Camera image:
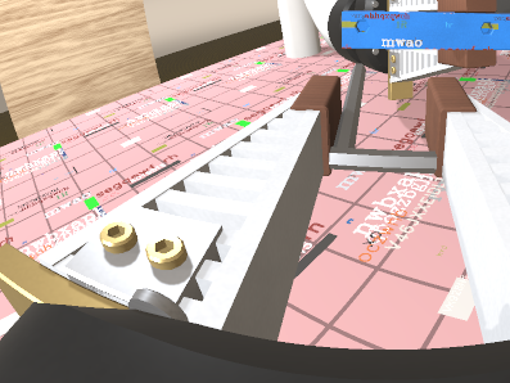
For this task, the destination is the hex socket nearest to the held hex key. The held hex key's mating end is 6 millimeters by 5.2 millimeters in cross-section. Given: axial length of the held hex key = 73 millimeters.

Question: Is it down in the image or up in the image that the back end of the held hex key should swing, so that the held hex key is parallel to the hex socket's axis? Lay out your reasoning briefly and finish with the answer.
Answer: Tip at [359, 69]
50 mm back along its center line: [348, 123]
If it were straight, that would be at [347, 99]
The difference has a component of 24.1 px down in the image
At about 3.1 px/mm, that's 24.1 / 3.1 = 7.8 mm
Its back end leans asin(7.8 / 50) = 9° that way, so its tip points up in the image
So: up
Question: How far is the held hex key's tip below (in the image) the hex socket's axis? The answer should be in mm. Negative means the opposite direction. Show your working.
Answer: Tip at [359, 69], hex socket at [362, 26]
Gap along the axis ≈ 16.0 mm
Pushed straight in, it lands at [361, 62]
Its miss has a component of 36.2 px down in the image
Scale that way ≈ 2.08 px/mm
Offset = 36.2 / 2.08 = 17.4 mm
So: +17.4
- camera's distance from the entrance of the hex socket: 17.3 cm
